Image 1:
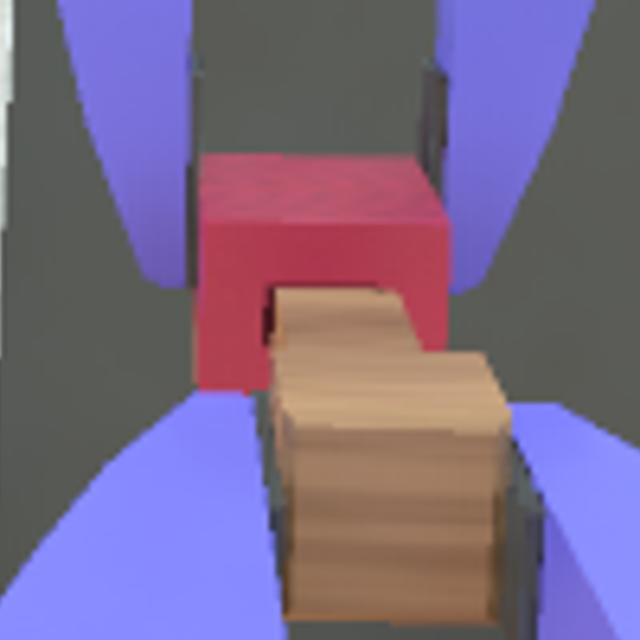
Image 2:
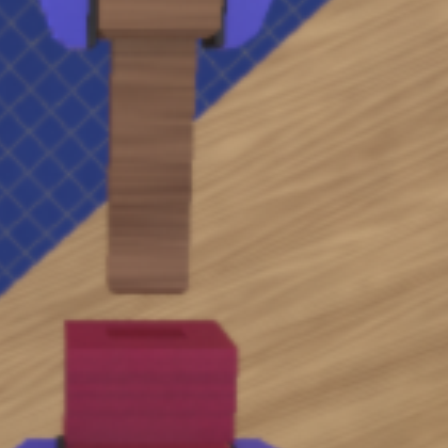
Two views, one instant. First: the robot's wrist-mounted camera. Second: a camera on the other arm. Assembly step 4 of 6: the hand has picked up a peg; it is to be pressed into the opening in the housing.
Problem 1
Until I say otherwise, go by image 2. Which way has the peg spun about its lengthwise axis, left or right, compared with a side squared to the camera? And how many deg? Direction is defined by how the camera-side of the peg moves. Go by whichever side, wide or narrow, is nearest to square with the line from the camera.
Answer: right, 6 degrees
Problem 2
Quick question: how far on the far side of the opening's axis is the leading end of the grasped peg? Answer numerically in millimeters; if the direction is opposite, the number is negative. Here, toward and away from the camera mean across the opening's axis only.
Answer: -2
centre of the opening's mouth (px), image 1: [323, 316]
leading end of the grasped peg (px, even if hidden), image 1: [334, 318]
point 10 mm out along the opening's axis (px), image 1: [332, 350]
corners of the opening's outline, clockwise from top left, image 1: [264, 283], [385, 286], [382, 349], [262, 347]
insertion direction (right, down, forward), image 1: [0.05, -0.23, 0.97]
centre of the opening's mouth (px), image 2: [146, 333]
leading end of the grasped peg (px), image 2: [146, 290]
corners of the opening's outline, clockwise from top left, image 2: [105, 328], [182, 328], [188, 338], [108, 338]
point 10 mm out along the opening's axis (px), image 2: [147, 263]
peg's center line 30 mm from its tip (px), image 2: [152, 65]
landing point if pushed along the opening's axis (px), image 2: [144, 336]
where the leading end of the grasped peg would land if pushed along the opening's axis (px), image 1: [328, 297]
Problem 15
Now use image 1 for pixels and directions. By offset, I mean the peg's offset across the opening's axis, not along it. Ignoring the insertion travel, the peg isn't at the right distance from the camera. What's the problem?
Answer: It's too close to the camera.
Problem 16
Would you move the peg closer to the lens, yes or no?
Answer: No
